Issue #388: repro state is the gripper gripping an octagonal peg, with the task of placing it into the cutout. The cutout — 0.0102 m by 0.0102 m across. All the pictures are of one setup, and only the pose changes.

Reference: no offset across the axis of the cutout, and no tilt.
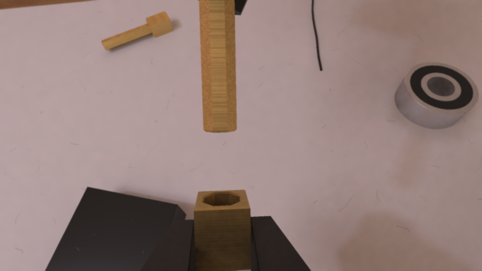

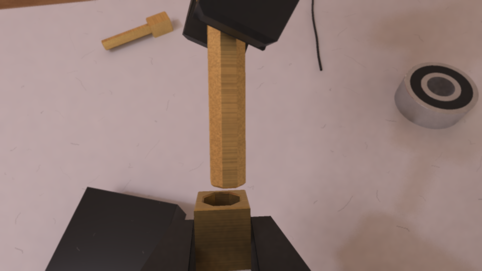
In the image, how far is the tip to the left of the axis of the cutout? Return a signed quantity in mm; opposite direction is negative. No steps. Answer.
-2
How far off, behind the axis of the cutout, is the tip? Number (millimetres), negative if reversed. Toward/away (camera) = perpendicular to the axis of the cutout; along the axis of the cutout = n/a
-5
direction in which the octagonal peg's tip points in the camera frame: [0.01, 0.99, 0.13]

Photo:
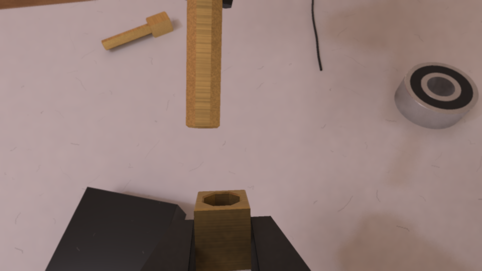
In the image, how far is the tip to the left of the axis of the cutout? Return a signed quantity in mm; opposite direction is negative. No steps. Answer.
5
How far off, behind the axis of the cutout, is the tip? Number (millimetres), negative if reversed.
0
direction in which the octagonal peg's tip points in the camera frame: [-0.03, 0.99, 0.10]

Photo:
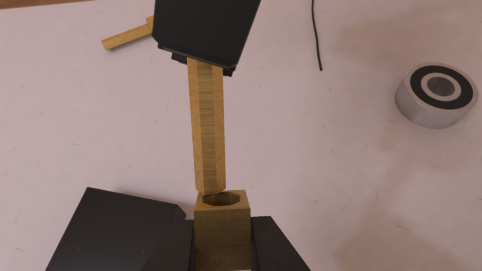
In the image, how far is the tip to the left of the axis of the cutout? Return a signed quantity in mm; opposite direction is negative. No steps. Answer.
3
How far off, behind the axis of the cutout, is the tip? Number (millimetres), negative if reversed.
6
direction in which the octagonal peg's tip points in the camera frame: [0.01, 0.94, 0.33]

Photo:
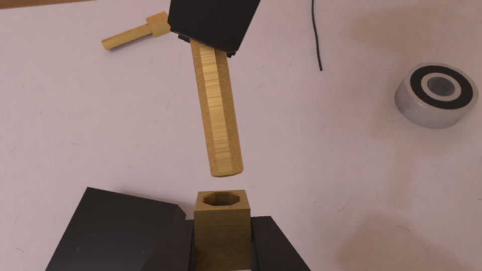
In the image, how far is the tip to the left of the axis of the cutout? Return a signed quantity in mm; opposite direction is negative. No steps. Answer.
-2
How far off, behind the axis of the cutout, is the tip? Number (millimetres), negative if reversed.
0
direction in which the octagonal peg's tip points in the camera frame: [0.15, 0.99, 0.05]

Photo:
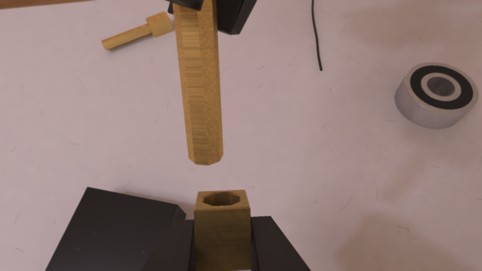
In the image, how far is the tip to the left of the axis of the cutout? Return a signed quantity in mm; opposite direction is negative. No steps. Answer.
4
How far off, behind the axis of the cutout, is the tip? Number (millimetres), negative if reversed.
1
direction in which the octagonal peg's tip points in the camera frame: [0.02, 0.92, 0.40]

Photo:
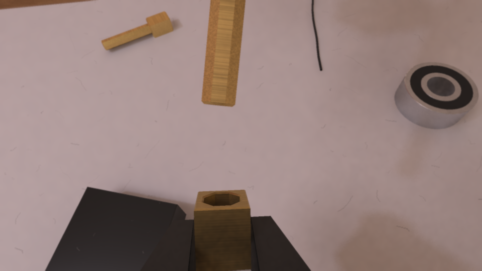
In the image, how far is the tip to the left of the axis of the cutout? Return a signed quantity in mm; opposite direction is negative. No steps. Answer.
0
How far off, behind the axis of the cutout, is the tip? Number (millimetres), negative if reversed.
0
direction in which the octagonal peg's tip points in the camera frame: [-0.10, 0.99, 0.08]

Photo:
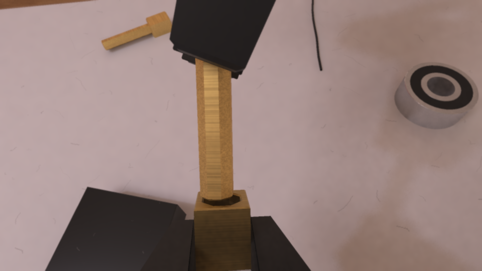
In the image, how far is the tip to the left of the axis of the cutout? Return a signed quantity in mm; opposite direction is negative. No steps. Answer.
1
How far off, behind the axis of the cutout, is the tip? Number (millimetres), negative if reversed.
1
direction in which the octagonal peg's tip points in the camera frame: [0.02, 0.99, 0.13]
